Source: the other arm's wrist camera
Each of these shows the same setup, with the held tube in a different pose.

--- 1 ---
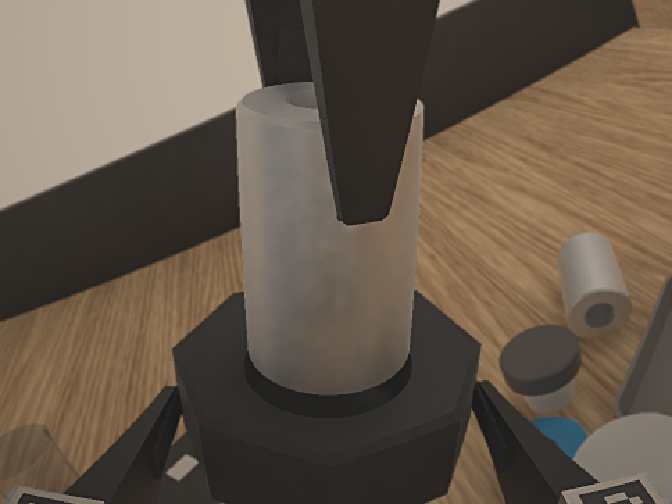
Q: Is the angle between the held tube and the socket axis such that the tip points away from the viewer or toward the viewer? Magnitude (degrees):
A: 0°

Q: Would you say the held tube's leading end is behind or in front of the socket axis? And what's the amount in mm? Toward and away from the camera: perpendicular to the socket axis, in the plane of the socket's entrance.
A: In front, 0.2 mm

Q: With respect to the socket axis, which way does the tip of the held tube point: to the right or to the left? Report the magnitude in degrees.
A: 0°

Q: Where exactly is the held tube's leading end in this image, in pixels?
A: (328, 343)

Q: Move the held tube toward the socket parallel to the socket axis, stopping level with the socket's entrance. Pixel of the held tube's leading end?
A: (328, 363)

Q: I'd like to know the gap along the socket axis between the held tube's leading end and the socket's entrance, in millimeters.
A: 6.0 mm

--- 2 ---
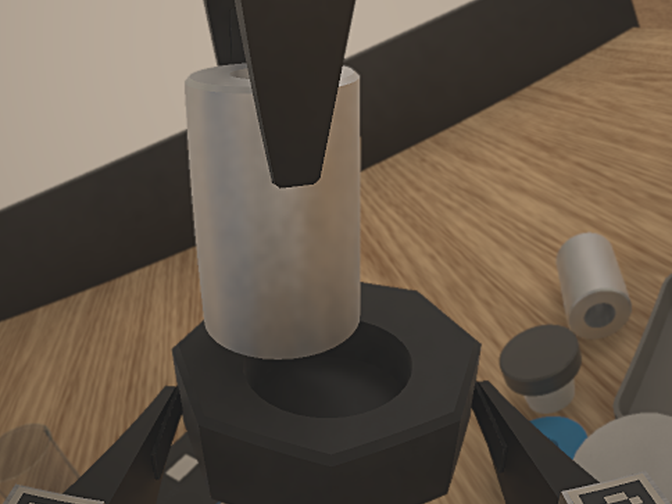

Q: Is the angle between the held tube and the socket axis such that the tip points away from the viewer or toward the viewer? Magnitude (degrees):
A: Toward, 2°

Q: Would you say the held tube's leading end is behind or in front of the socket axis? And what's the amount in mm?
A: Behind, 7.2 mm

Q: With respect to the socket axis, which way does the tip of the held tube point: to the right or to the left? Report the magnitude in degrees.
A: Right, 1°

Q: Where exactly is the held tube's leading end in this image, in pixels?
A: (282, 315)

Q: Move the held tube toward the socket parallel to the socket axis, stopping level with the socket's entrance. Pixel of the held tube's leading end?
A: (283, 346)

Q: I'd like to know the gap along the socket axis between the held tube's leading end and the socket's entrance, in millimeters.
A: 9.8 mm

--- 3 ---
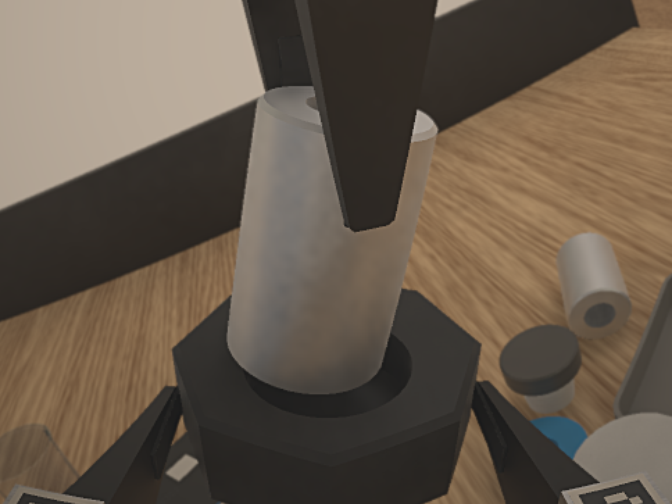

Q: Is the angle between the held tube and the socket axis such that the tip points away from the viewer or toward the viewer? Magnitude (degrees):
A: 0°

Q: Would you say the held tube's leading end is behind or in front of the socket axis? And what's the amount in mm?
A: Behind, 2.5 mm

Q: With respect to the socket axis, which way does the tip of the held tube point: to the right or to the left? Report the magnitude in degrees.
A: Left, 9°

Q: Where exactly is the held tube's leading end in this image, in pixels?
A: (305, 343)

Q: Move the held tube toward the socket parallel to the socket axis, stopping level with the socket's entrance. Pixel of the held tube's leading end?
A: (305, 356)

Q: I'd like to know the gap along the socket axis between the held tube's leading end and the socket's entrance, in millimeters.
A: 4.2 mm

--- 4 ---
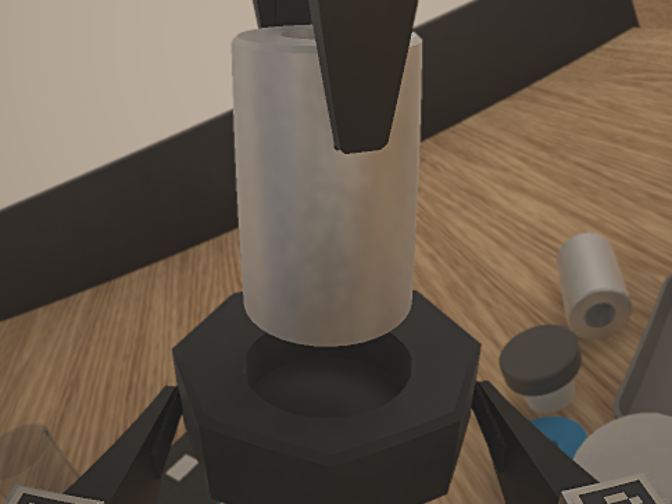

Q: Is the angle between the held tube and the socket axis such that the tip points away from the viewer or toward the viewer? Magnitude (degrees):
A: 0°

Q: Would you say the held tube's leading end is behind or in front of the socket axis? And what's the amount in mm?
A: 0.0 mm

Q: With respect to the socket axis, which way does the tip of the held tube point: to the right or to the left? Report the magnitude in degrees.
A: 0°

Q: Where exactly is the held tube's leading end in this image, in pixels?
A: (327, 297)

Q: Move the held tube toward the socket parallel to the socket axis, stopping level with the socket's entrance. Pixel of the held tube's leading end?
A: (327, 362)

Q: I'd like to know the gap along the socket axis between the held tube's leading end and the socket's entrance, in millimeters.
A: 19.2 mm

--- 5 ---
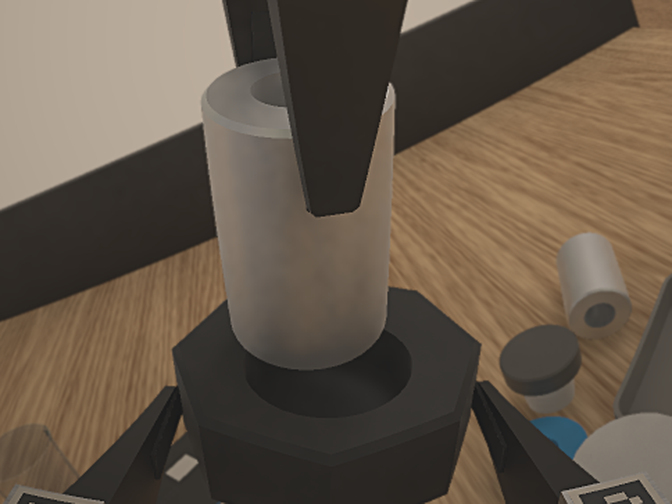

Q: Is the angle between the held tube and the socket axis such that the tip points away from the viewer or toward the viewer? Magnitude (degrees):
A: Away, 11°

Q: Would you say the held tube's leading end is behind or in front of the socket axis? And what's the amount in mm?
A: Behind, 7.5 mm

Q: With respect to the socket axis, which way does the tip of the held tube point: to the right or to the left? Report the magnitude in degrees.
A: Right, 1°

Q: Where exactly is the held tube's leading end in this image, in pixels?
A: (308, 312)

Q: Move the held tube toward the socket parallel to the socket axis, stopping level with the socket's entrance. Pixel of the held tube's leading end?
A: (308, 345)

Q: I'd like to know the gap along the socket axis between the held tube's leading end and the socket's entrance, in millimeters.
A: 10.3 mm

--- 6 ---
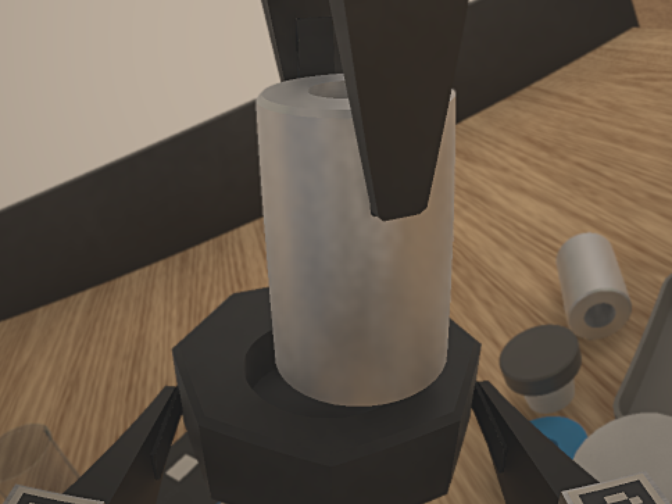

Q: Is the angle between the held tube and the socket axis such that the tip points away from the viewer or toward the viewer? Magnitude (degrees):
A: Toward, 1°

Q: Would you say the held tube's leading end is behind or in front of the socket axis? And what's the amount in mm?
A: In front, 8.1 mm

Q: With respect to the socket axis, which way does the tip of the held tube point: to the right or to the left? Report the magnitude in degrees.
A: Right, 2°

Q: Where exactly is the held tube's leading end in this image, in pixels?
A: (361, 352)

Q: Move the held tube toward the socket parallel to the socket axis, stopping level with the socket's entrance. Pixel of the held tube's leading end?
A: (360, 383)

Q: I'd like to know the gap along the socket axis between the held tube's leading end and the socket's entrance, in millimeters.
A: 9.6 mm

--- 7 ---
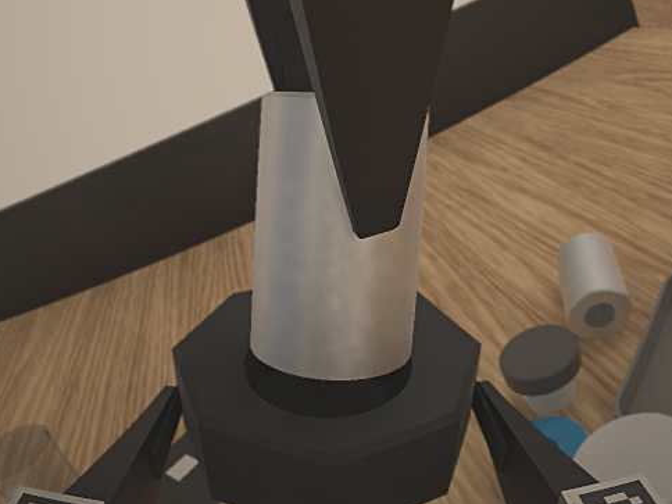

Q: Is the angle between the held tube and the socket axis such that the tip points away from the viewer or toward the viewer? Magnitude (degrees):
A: Toward, 14°

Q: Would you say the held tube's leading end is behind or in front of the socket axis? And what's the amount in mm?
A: 0.0 mm

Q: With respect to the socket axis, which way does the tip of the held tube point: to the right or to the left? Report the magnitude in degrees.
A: Left, 3°

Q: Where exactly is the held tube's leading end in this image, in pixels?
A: (330, 346)

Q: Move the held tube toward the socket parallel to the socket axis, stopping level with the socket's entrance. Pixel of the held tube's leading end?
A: (330, 362)

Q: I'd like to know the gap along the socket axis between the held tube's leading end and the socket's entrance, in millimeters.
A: 4.9 mm
